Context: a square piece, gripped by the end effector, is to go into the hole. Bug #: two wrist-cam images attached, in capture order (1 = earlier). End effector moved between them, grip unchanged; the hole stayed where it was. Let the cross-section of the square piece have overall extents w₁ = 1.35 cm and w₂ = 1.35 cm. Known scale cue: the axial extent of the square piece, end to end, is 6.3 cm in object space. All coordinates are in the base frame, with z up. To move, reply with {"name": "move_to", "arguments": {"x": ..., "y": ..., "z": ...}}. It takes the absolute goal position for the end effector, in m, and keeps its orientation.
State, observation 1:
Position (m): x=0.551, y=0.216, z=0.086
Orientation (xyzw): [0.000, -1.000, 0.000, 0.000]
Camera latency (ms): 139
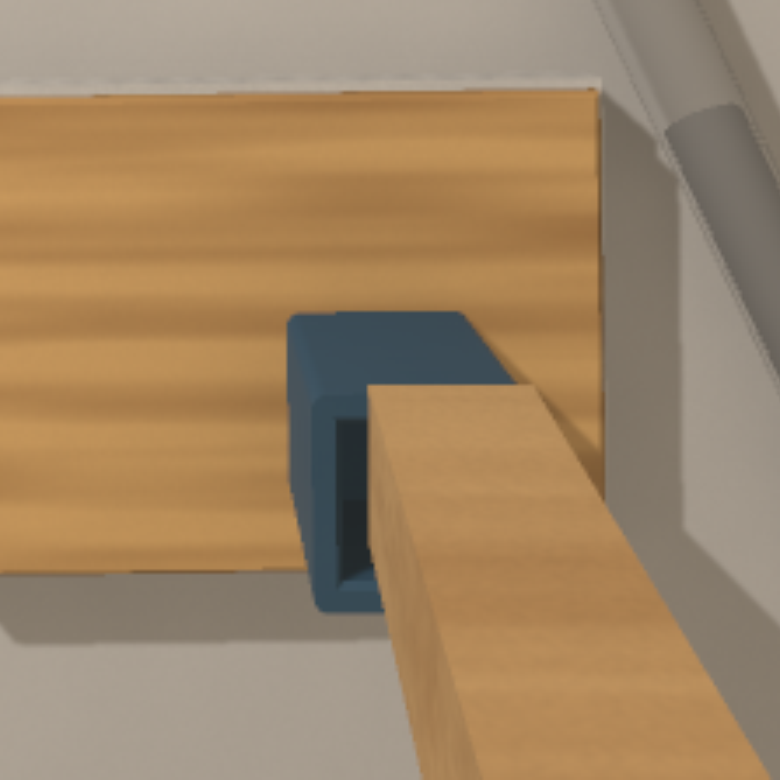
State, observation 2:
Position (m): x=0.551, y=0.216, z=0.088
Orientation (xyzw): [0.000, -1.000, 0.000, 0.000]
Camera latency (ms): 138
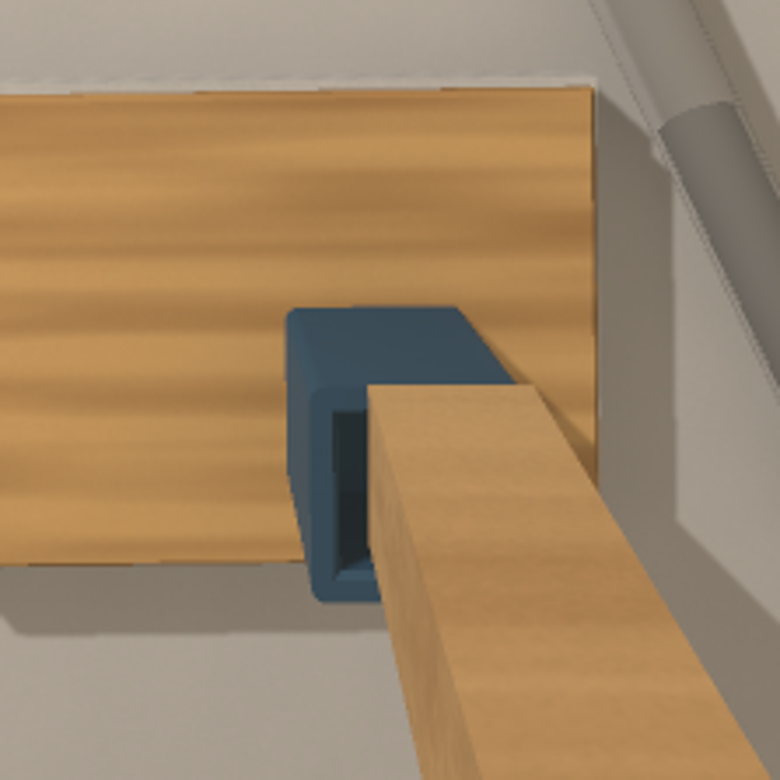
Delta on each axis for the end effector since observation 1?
x=0.000, y=0.000, z=0.002
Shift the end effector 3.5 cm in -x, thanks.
{"name": "move_to", "arguments": {"x": 0.516, "y": 0.216, "z": 0.088}}
